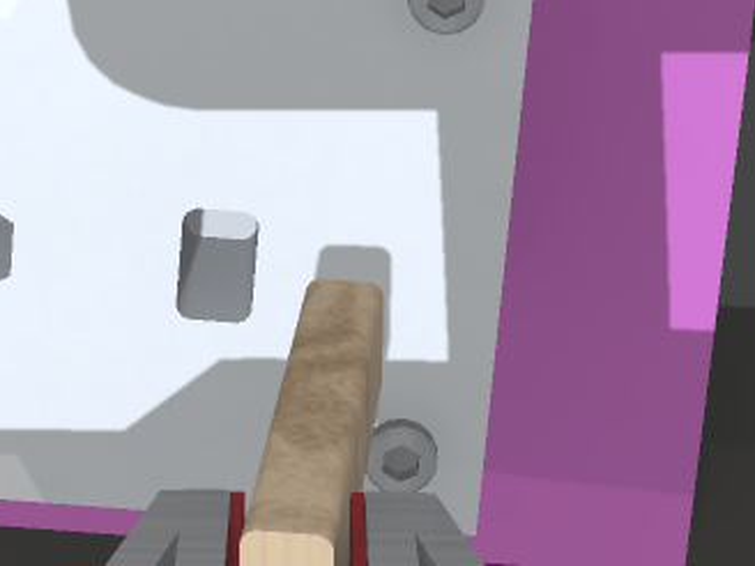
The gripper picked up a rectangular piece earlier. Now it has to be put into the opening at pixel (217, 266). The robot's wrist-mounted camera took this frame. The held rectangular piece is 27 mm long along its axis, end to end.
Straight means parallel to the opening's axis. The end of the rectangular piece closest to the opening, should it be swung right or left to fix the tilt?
It should be swung left.
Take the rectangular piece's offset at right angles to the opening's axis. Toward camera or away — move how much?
0.7 mm away from the camera.
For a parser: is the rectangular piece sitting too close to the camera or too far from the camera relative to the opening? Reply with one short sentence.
It is too close to the camera.
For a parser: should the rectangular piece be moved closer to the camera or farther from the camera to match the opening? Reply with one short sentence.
It should be moved farther from the camera.
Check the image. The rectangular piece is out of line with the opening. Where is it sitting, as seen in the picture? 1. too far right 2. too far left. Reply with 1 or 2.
1
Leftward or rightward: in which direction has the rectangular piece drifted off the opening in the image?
Rightward
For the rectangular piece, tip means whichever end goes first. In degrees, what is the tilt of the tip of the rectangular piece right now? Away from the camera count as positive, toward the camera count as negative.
-3°
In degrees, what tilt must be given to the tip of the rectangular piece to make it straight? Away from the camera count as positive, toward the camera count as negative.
+3°
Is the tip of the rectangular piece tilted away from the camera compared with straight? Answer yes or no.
no
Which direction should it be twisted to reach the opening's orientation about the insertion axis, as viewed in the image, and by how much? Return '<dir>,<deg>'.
clockwise,4
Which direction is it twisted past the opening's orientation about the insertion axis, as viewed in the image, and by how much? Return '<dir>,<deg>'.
counterclockwise,4
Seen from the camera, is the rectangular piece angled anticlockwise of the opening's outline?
Yes
